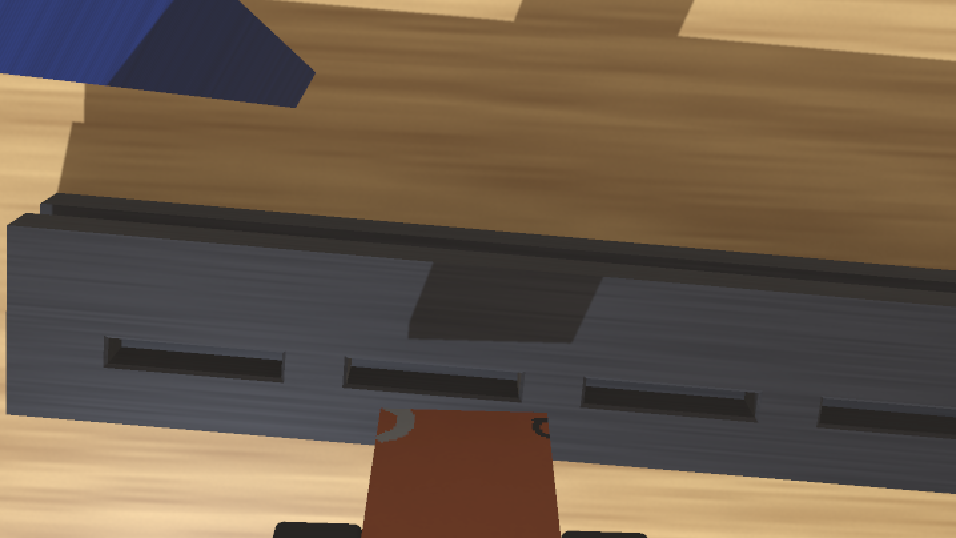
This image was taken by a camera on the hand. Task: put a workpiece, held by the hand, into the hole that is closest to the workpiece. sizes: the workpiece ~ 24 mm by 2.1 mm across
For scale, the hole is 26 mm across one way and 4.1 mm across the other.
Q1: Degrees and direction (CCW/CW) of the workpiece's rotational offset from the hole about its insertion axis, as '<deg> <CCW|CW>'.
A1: 3 CCW
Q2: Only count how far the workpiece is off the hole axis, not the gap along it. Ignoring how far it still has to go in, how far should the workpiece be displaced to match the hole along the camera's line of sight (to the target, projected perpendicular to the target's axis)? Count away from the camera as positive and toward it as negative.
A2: -3 mm
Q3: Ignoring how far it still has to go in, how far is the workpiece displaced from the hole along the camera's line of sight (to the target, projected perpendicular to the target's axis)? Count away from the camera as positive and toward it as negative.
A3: +3 mm
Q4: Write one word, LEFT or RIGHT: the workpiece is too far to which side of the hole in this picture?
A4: RIGHT
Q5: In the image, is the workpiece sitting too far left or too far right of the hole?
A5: Right
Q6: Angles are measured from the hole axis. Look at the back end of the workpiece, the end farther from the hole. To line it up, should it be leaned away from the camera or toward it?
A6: Toward it
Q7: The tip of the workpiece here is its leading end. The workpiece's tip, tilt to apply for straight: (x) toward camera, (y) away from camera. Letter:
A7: y
